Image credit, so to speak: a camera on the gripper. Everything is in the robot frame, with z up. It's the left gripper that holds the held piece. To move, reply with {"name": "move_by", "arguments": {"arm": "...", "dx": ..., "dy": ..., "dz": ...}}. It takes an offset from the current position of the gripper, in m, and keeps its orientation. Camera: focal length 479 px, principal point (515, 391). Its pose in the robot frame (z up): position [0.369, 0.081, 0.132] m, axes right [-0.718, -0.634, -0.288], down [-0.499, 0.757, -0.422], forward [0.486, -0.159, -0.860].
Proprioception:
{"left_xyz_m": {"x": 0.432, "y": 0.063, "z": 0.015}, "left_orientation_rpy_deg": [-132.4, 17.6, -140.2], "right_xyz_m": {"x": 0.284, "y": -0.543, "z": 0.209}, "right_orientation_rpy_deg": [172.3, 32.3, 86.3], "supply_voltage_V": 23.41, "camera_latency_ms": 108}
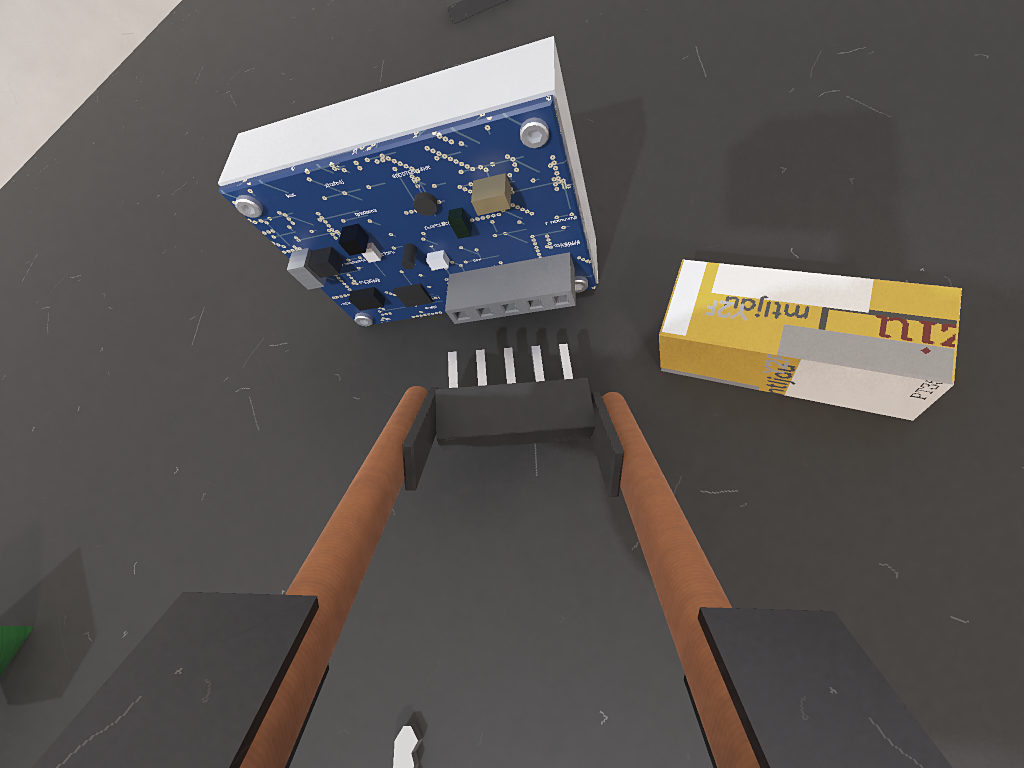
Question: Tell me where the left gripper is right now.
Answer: {"x": 0.432, "y": 0.063, "z": 0.015}
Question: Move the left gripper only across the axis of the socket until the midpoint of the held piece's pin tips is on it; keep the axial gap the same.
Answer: {"name": "move_by", "arguments": {"arm": "left", "dx": 0.000, "dy": 0.000, "dz": -0.001}}
